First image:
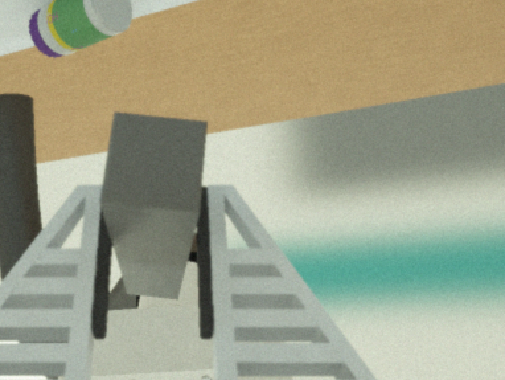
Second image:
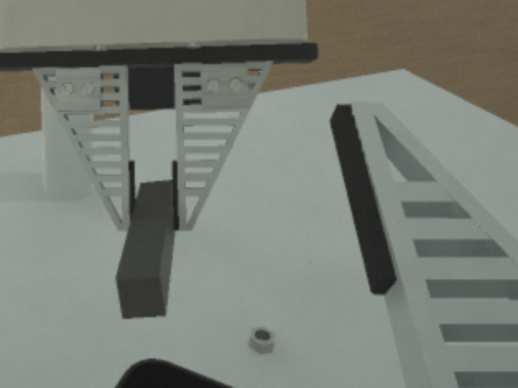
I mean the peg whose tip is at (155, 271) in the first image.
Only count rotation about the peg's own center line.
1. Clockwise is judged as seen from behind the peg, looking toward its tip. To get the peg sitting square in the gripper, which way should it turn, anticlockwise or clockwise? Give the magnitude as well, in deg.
6.2° anticlockwise
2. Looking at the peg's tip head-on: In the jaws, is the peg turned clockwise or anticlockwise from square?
anticlockwise
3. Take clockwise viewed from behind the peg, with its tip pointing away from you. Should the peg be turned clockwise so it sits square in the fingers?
no
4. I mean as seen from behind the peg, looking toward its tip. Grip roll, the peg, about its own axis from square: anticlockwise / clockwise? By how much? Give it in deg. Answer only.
6.2° clockwise
